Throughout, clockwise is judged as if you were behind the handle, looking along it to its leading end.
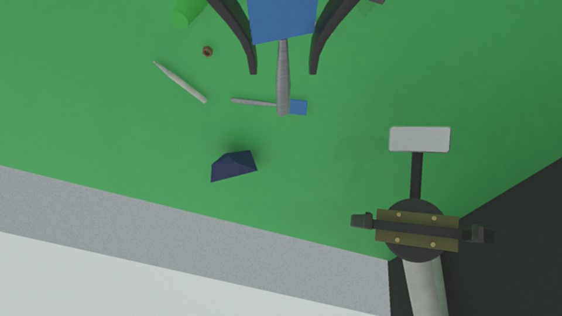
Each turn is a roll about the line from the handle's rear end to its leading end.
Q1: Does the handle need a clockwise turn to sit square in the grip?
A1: Yes
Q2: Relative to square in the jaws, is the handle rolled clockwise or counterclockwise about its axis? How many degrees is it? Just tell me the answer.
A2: Counterclockwise, 14°
